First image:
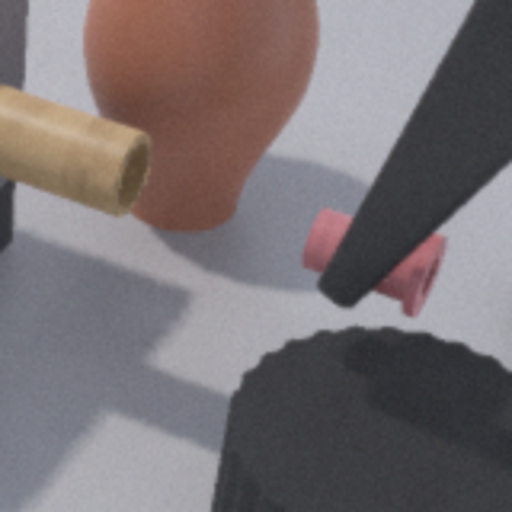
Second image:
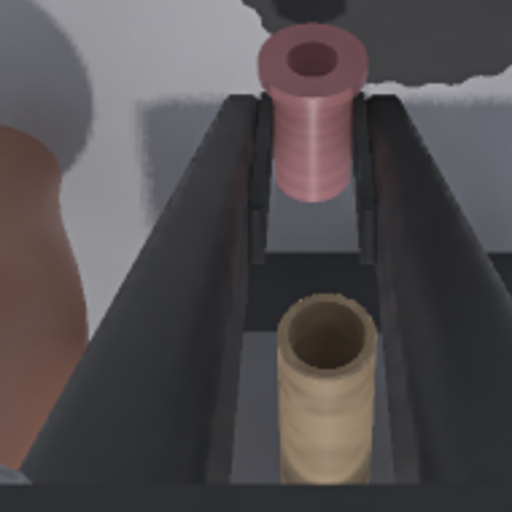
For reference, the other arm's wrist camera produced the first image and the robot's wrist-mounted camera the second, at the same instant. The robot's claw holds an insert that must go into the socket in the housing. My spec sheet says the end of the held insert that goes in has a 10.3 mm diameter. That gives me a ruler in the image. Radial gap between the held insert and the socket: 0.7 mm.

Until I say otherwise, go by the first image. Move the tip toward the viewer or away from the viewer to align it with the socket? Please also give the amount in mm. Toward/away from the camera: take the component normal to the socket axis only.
2.6 mm toward
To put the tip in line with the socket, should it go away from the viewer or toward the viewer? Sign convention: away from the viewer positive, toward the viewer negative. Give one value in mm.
-2.6
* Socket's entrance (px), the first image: [133, 176]
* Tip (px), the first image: [314, 238]
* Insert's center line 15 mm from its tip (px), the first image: [399, 267]
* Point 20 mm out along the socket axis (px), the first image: [240, 212]
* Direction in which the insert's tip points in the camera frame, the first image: [-0.87, -0.38, 0.32]
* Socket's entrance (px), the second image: [326, 334]
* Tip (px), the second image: [312, 172]
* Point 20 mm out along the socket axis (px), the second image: [327, 244]
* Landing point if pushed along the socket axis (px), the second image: [312, 325]
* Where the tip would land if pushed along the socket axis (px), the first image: [138, 177]
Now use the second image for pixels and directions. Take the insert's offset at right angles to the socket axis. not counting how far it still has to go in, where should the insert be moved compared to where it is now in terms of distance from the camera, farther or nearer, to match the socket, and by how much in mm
nearer, 1.4 mm
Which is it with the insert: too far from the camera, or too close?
Too far from the camera, 1.4 mm.
